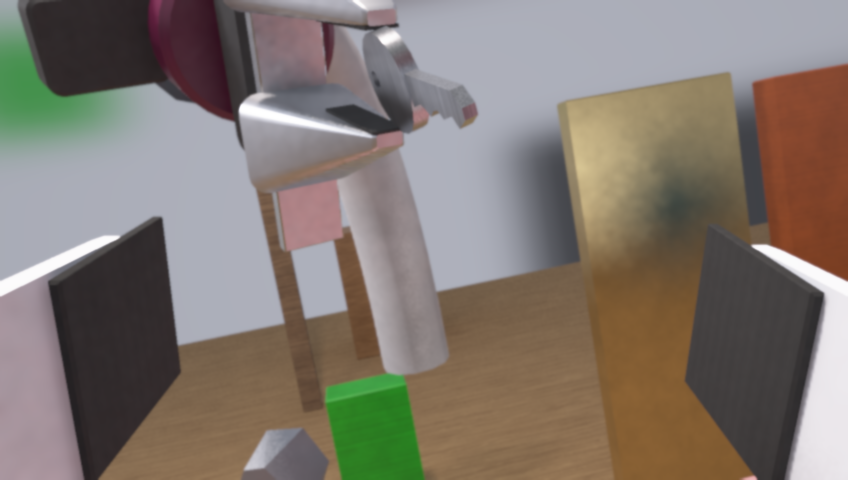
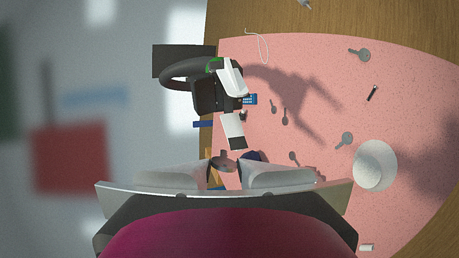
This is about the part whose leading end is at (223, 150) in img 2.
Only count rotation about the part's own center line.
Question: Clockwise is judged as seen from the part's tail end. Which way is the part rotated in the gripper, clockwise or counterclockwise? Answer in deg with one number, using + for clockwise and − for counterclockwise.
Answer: 15
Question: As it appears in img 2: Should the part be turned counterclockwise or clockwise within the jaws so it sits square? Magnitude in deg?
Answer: 15° counterclockwise
